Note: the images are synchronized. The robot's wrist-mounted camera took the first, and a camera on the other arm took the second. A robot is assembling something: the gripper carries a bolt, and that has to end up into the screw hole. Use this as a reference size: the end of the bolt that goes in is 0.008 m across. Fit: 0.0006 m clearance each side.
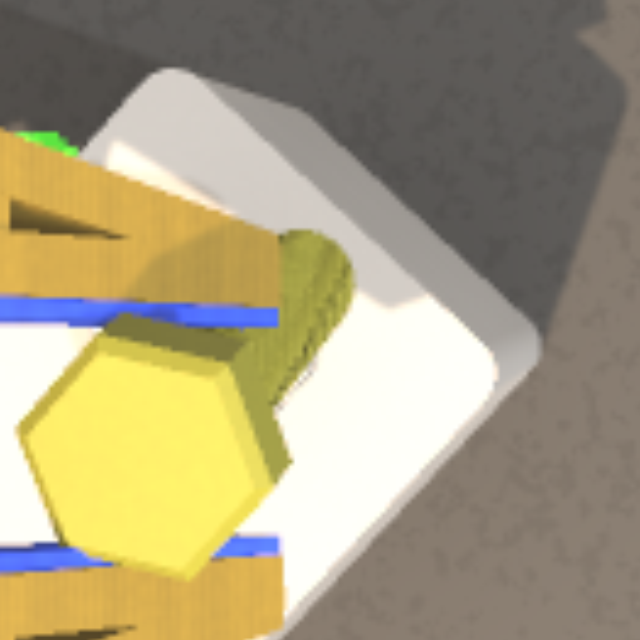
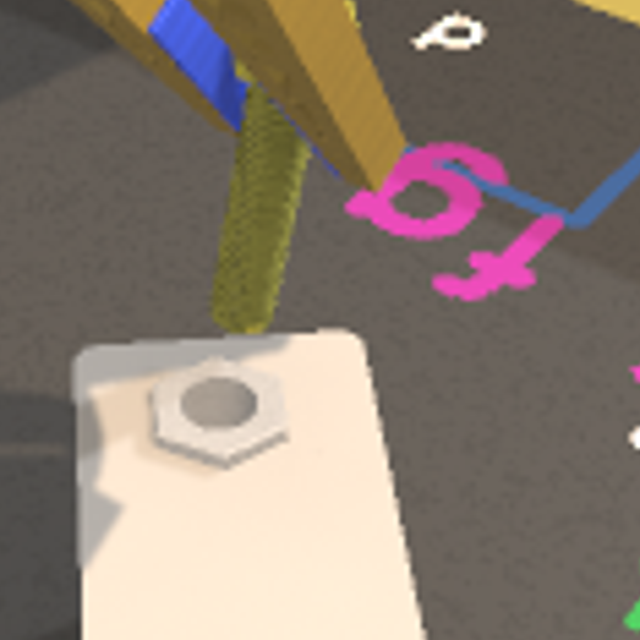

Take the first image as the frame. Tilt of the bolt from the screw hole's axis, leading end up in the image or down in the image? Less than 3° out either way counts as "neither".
up

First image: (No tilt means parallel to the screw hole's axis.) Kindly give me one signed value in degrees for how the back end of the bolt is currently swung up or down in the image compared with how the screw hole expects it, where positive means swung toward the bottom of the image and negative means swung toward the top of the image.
+11.2°

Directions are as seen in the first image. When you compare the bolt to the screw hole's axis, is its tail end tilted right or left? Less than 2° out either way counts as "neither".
neither

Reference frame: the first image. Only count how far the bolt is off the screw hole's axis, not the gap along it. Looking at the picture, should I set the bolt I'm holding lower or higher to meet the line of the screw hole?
lower

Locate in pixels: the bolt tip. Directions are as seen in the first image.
(303, 280)

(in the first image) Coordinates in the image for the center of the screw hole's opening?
(196, 344)

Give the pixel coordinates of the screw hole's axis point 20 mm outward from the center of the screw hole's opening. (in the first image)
(130, 357)

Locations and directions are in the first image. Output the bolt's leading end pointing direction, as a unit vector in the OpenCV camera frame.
[0.12, -0.26, 0.96]

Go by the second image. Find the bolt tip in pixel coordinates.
(241, 312)

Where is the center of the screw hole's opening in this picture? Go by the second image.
(219, 403)

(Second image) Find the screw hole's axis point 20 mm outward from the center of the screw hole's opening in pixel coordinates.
(217, 270)

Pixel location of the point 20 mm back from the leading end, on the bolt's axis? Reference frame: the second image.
(264, 194)

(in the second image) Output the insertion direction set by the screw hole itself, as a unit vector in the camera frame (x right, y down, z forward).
[-0.05, 0.78, 0.63]

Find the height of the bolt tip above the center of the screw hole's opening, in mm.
5.6

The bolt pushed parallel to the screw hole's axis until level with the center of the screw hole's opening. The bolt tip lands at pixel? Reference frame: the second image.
(241, 347)

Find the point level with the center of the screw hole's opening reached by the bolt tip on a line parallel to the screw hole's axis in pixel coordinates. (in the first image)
(316, 279)

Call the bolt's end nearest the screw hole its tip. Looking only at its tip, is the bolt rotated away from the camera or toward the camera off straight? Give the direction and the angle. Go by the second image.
Away from the camera, 8.4°

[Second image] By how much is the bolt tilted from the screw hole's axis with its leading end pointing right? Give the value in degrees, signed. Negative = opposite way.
-7.5

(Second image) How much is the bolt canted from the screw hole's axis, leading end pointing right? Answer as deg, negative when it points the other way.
-7.5

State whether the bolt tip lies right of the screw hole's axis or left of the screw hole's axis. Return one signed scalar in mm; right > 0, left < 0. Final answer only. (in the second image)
2.7

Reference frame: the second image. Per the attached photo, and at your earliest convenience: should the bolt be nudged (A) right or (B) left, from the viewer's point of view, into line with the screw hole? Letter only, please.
B
